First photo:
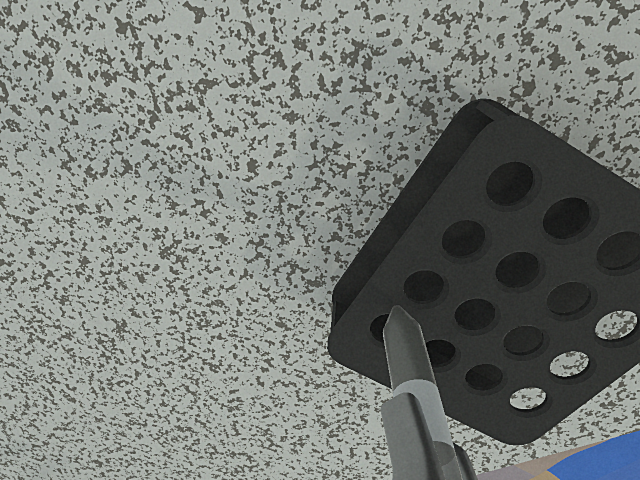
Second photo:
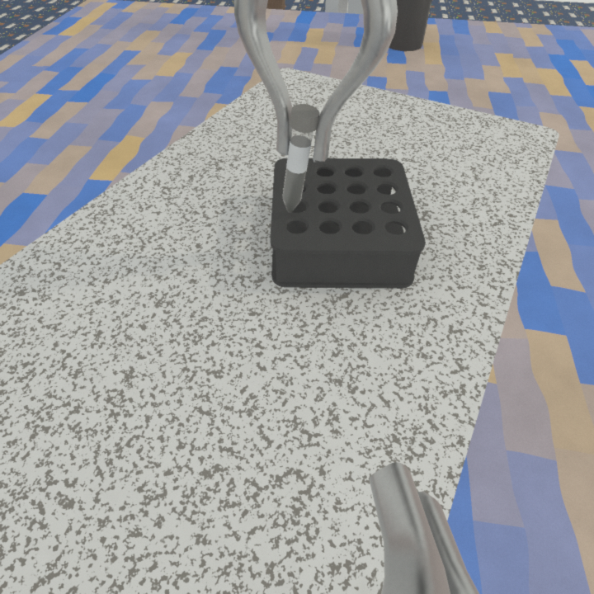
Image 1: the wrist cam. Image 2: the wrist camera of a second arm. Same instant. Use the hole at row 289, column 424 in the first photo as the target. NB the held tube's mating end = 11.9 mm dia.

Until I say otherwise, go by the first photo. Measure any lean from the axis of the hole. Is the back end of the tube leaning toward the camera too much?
No
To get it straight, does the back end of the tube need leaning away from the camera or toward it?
Toward the camera
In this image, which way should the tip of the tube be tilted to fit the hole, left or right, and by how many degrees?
Right, 3 degrees
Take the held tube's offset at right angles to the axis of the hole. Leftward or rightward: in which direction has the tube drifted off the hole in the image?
Leftward
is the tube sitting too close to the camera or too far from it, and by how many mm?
too far from the camera, 3.9 mm
